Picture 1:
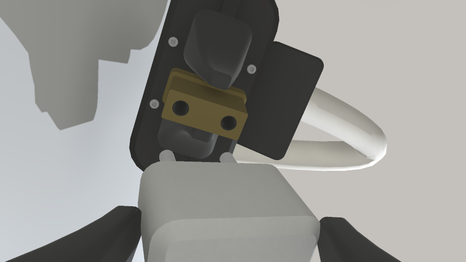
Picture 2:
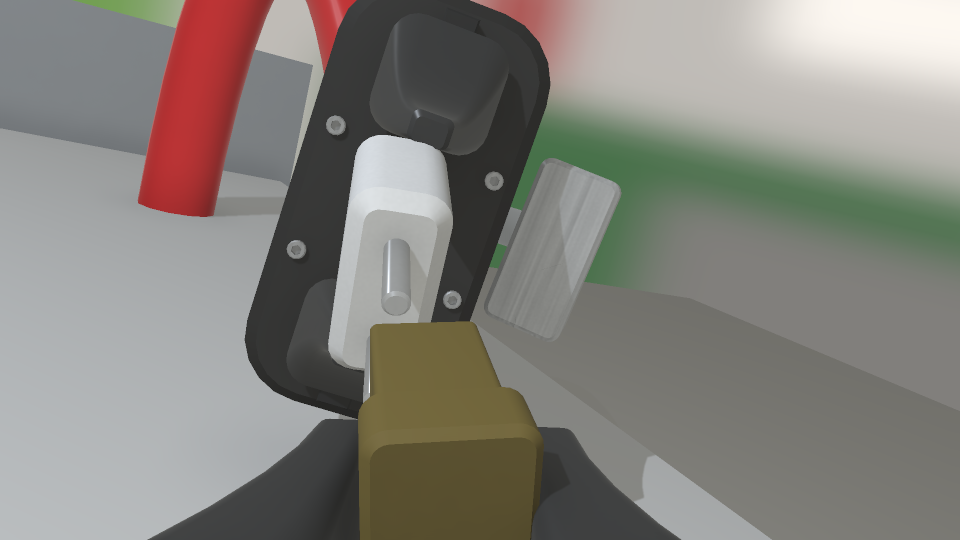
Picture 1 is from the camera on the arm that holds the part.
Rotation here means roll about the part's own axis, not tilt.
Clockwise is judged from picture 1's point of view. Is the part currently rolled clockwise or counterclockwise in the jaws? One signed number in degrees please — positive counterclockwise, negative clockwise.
-10
